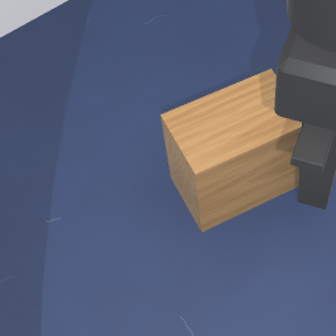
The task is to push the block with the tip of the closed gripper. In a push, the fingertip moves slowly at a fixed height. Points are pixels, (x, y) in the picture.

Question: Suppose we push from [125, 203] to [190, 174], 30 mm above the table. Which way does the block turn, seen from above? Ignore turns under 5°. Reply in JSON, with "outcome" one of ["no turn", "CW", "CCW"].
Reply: {"outcome": "no turn"}
